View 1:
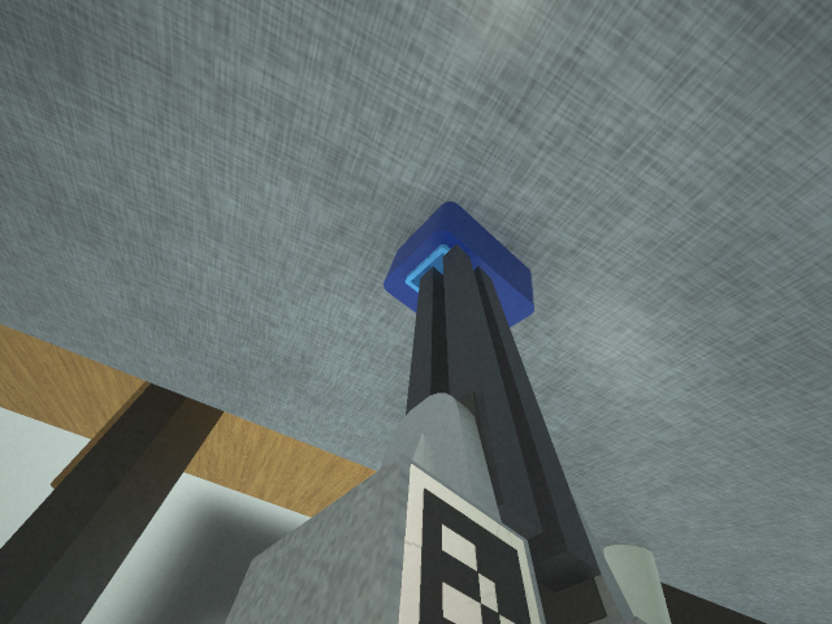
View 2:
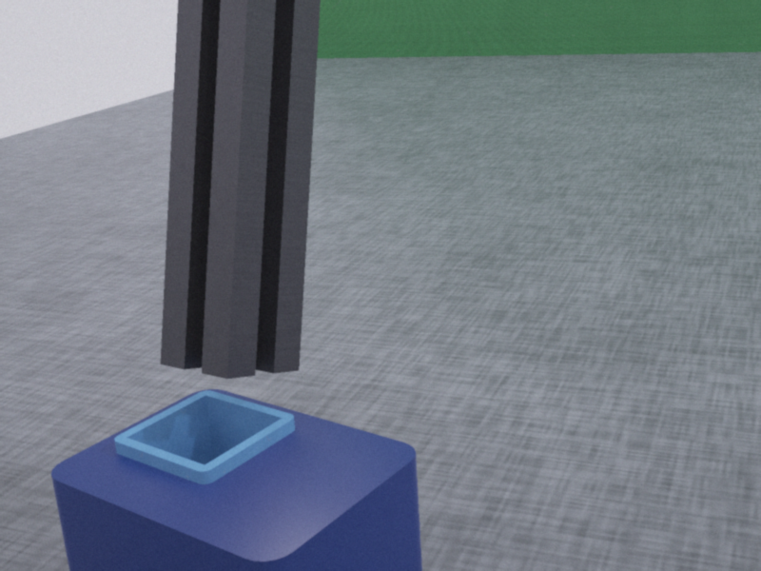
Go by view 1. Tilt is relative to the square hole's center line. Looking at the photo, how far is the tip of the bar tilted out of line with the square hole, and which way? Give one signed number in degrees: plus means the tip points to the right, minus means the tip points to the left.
-6°

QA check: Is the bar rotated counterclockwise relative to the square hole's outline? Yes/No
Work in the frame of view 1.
No

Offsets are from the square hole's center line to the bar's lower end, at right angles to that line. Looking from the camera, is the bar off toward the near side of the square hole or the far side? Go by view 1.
Near side

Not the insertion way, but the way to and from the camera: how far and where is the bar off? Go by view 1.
10.0 mm too close to the camera

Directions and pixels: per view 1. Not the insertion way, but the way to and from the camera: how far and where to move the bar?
10.0 mm farther from the camera

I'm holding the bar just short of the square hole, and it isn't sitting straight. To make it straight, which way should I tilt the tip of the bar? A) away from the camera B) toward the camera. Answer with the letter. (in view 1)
B

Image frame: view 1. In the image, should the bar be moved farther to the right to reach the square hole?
No

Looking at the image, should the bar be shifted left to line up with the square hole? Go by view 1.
Yes
